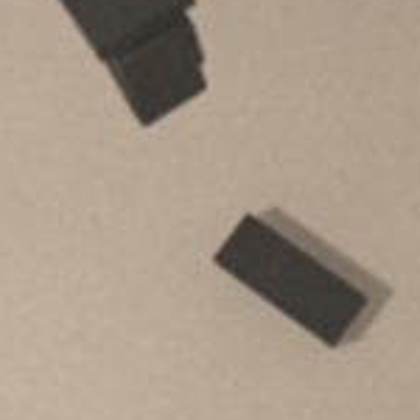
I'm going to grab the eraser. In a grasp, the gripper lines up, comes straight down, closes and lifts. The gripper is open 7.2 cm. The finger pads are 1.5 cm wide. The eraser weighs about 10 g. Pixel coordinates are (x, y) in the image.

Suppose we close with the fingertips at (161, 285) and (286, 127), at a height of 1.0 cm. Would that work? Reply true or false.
false
